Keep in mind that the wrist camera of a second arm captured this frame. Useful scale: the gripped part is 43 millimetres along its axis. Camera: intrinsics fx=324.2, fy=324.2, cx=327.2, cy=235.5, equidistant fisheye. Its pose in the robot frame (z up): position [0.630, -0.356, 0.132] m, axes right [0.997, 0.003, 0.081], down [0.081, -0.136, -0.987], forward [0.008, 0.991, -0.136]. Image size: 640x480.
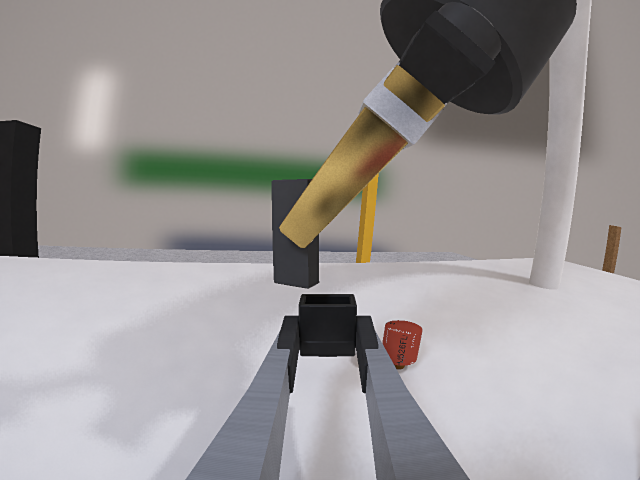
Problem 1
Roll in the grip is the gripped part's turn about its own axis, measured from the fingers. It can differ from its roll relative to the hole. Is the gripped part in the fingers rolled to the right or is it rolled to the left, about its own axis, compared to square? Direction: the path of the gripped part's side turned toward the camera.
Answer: left
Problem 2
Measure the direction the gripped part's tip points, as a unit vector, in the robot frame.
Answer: [0.08, 0.00, -1.00]
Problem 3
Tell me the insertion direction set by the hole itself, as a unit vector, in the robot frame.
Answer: [0.08, 0.00, -1.00]
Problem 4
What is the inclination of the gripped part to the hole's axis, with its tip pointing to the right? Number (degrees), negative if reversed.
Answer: 0
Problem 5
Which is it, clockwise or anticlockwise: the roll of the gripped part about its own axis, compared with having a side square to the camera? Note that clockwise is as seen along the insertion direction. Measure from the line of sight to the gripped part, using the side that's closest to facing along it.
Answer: clockwise
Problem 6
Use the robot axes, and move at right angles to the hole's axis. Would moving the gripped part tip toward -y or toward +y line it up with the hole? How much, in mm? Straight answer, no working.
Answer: 2.5 mm +y
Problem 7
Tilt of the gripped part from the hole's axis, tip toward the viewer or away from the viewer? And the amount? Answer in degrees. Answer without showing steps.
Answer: 0°
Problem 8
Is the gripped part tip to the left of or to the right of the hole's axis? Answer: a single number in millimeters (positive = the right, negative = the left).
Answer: -13.1
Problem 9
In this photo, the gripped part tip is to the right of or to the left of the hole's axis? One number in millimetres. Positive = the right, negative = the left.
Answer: -13.1
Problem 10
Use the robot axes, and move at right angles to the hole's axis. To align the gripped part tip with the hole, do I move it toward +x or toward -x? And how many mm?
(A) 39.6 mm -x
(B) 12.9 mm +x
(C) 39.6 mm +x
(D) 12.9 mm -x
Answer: B
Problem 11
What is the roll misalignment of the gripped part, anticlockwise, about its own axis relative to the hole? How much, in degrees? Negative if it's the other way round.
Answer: -27
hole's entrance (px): x=327, y=299
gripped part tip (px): x=296, y=283
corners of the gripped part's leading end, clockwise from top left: x=275, y=283, x=285, y=279, x=317, y=283, x=308, y=288
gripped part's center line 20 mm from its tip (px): x=295, y=236
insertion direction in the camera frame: [0.00, 0.99, 0.14]
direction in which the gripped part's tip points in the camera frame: [0.00, 0.99, 0.14]
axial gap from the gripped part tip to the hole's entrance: 7.7 mm
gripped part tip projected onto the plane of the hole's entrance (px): x=296, y=301
